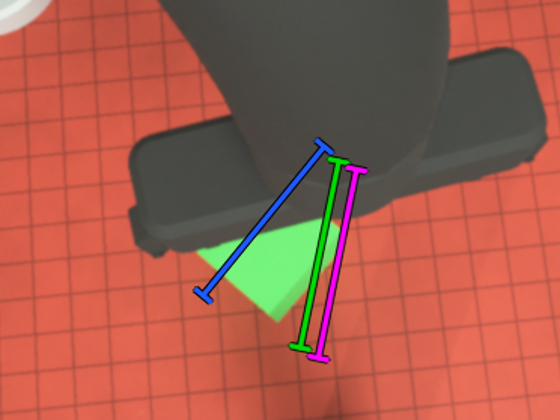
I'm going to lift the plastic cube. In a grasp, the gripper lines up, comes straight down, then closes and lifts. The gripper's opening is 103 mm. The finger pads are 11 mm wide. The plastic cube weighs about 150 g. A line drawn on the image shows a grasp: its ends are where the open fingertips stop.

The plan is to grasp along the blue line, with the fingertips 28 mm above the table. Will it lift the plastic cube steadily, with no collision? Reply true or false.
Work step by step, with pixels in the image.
Open fingertips: (203, 295) and (324, 146)
Way in: clear.
The fingers overlap it by 27 mm from their tips.
Width at the pads: 55 mm
Once gripped, the pads press on it head-on.
Weight: about 150 g
Center of mass: (268, 245), 10 mm horizontally from the middle of where it's gripped
The pads can hold that.
Answer: true
